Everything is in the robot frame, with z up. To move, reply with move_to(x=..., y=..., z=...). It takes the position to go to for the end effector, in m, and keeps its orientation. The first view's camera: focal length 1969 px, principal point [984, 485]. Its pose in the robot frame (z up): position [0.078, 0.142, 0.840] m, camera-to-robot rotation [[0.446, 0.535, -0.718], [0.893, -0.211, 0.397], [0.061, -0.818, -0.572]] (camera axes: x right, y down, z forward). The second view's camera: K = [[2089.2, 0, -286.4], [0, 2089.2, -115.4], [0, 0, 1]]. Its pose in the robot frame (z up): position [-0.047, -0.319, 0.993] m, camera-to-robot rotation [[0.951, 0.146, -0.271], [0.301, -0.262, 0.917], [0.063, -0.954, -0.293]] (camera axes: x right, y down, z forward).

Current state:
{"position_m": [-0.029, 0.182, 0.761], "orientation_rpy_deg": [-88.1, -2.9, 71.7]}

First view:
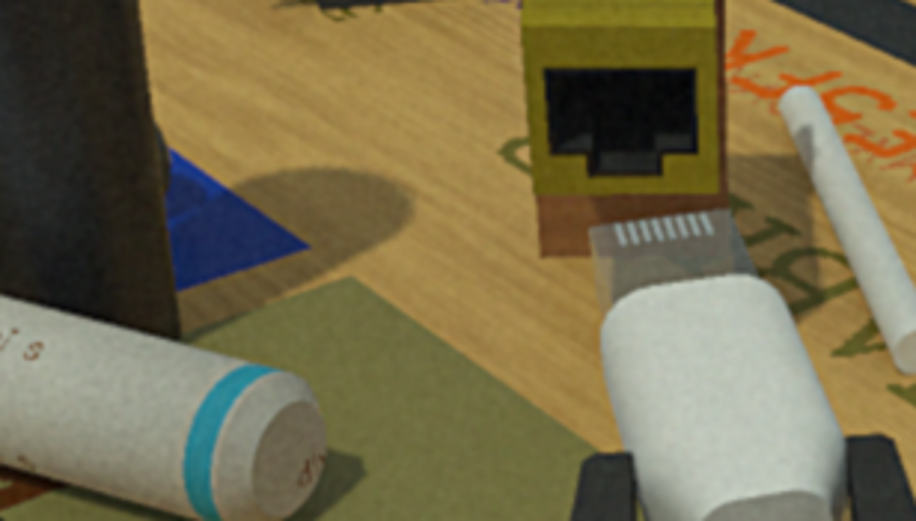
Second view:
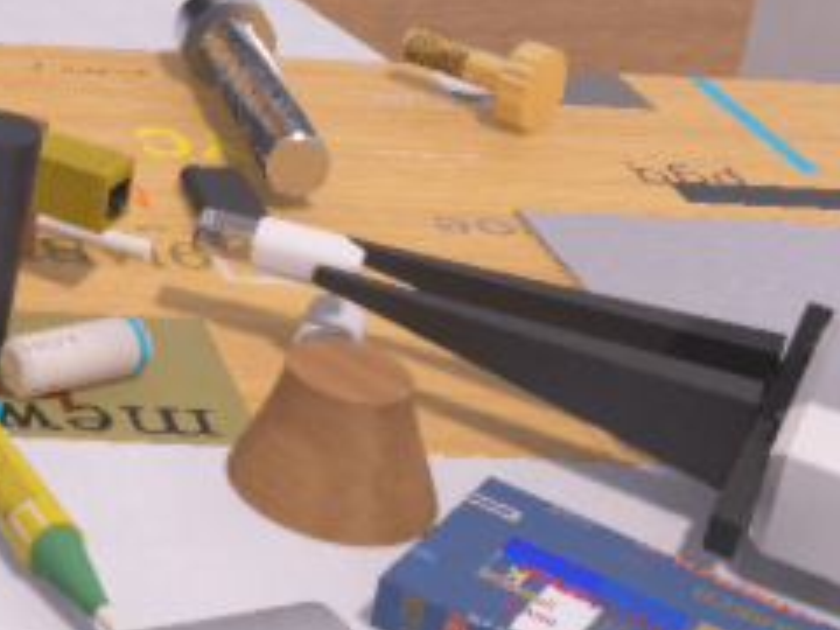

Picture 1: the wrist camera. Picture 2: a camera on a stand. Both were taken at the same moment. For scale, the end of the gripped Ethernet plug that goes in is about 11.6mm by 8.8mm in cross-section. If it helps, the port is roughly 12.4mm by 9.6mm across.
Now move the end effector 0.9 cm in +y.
move_to(x=-0.029, y=0.191, z=0.761)
